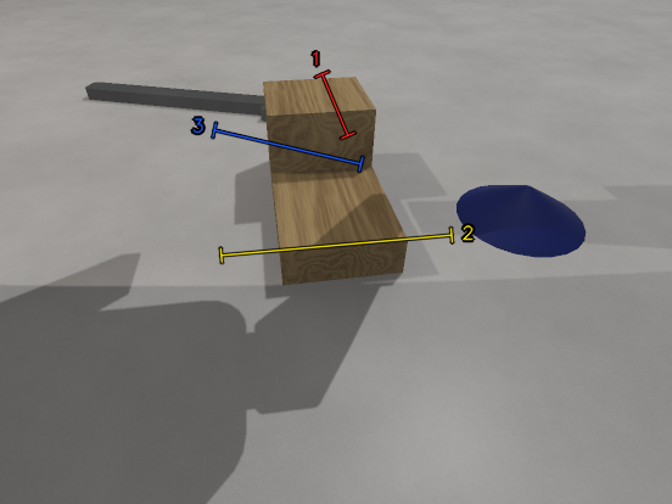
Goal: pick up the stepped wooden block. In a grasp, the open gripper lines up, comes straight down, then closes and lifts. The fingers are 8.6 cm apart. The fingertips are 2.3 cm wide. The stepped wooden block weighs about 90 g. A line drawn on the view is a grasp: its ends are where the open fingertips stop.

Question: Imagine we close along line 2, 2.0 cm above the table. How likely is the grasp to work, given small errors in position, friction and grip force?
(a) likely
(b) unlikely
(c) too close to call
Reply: b
